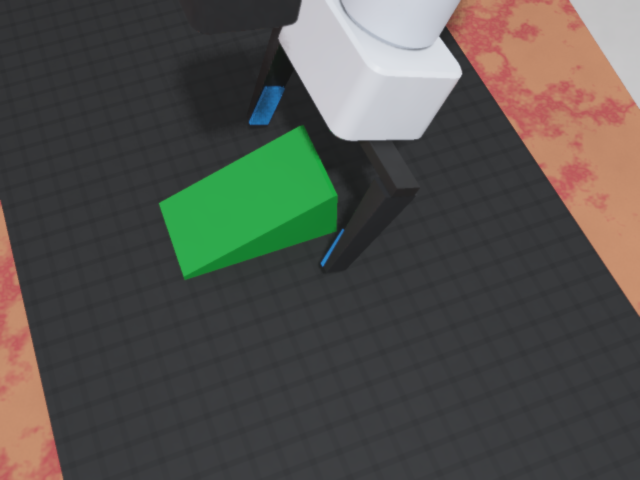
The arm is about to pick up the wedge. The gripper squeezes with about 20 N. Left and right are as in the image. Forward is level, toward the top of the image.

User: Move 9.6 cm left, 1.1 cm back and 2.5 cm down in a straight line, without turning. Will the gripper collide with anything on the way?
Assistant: Yes.
